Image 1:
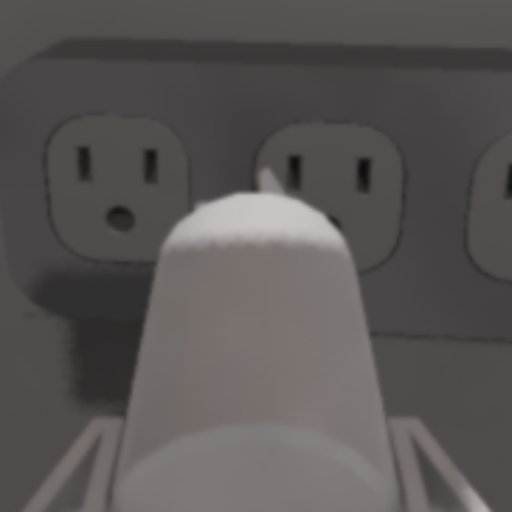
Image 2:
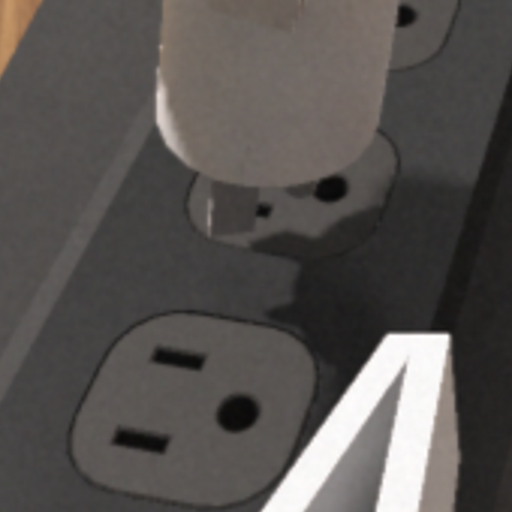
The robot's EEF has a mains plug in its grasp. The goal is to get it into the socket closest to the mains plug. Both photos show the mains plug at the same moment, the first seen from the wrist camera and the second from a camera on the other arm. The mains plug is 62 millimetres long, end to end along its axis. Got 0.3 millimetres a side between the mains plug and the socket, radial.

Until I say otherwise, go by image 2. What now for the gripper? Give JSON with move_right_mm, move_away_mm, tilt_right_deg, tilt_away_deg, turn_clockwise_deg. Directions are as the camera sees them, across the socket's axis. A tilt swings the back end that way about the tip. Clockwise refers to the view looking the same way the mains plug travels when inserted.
{"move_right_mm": 5.3, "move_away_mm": 11.2, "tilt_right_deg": -9, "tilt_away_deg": -2, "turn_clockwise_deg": 30}
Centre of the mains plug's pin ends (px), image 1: (256, 221)
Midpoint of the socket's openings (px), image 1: (327, 201)
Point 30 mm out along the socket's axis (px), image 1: (327, 278)
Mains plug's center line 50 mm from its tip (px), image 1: (256, 447)
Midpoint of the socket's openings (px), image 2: (294, 181)
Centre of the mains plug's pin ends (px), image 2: (259, 193)
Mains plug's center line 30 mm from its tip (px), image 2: (277, 39)
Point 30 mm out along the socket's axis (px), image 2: (282, 43)
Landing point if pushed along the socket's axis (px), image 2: (264, 243)
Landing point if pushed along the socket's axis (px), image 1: (261, 196)
